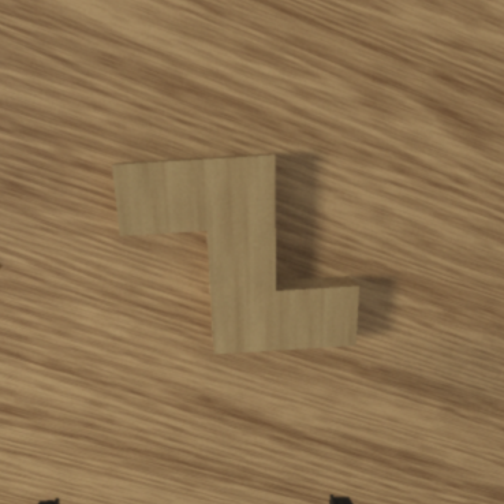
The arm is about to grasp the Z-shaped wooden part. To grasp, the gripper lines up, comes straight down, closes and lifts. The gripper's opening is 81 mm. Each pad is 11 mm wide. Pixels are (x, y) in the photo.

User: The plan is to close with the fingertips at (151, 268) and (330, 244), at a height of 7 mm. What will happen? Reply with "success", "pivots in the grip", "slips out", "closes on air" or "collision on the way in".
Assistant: success
